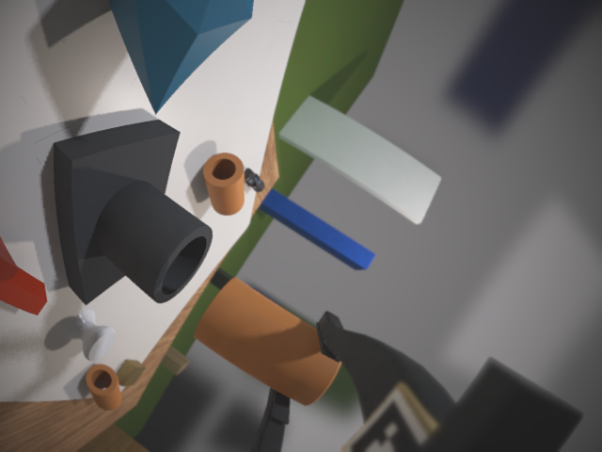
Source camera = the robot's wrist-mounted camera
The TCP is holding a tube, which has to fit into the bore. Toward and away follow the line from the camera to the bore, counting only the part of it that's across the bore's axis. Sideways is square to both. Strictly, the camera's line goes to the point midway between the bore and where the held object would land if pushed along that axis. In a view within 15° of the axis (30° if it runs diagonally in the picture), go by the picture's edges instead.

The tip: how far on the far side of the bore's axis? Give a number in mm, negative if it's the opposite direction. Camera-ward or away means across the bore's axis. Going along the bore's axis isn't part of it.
-7.7
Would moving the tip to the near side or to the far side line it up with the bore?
Far side
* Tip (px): [215, 307]
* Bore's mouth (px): [185, 266]
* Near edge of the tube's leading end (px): [209, 305]
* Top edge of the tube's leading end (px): [236, 278]
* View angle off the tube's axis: 81°
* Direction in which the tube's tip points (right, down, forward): [-0.84, -0.54, 0.06]
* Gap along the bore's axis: 27.3 mm
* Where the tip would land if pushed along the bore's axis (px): [172, 275]
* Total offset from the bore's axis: 11.0 mm
